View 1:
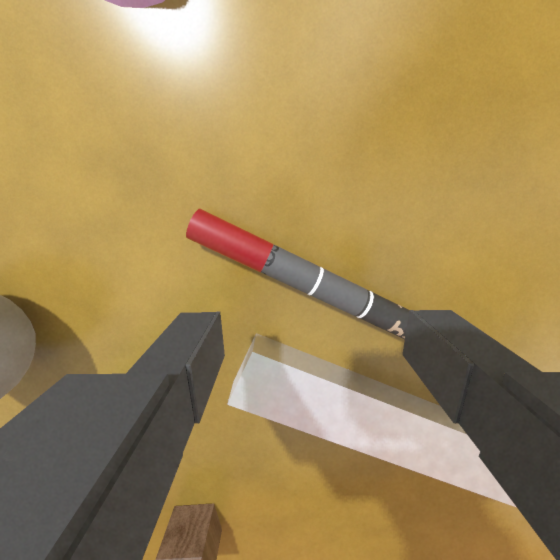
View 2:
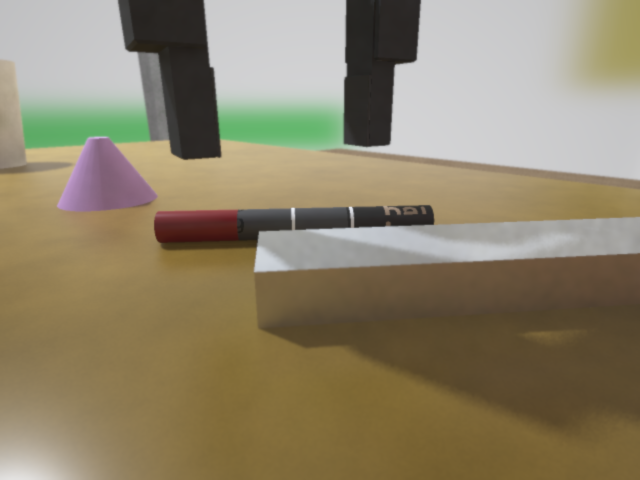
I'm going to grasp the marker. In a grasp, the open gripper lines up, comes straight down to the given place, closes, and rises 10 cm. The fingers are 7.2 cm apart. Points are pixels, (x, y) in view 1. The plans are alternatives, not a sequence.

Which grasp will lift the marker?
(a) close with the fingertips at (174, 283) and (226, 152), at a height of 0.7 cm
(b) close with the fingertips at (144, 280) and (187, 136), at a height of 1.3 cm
(a)
